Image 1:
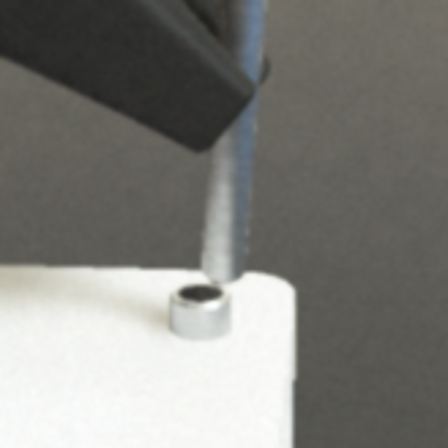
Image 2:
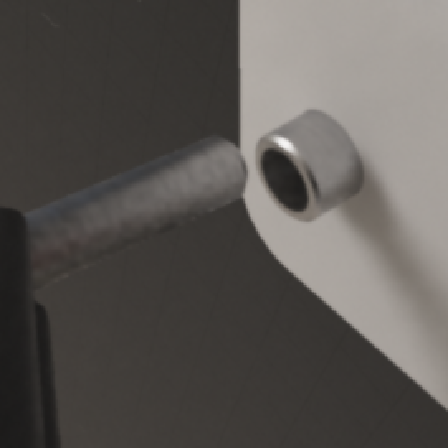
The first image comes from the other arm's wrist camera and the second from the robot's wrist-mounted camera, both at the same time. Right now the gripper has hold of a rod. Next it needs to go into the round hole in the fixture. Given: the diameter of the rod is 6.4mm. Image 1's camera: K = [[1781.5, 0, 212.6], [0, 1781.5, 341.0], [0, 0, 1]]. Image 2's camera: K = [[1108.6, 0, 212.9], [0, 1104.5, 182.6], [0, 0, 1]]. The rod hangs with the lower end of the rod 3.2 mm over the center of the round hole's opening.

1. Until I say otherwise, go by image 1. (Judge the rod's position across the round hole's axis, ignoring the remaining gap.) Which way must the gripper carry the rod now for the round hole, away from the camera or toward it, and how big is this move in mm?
Away from the camera, 2.0 mm.

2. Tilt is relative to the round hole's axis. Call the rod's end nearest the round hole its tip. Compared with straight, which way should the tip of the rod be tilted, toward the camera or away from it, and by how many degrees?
Toward the camera, 5°

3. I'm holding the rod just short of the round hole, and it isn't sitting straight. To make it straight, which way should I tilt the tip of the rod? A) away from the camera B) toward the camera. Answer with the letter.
B

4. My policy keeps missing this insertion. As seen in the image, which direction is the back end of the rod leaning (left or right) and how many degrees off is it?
Right, 4 degrees

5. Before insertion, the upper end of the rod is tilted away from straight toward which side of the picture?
Right

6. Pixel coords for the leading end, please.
(222, 278)

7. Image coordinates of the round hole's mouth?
(200, 293)

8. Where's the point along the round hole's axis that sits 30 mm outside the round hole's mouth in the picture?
(198, 98)

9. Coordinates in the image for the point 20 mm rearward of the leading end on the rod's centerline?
(231, 153)

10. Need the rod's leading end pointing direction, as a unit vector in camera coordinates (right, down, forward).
[-0.06, 0.87, 0.49]

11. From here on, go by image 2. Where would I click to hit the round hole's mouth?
(284, 180)

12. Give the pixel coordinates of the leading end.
(234, 163)

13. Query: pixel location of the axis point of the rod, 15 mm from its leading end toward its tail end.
(94, 224)

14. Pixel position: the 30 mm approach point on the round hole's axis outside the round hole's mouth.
(10, 346)

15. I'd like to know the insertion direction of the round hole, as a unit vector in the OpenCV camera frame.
[0.78, -0.46, 0.43]

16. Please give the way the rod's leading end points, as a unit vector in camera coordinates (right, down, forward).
[0.82, -0.36, 0.44]

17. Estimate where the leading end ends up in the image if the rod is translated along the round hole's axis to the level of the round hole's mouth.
(260, 148)

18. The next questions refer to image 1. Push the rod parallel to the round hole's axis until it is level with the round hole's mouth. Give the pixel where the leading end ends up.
(222, 298)

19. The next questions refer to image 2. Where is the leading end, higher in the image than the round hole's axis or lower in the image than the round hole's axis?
higher

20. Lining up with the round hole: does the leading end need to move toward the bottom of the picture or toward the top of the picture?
down

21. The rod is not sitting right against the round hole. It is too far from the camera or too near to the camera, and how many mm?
Too far from the camera, by 0.7 mm.
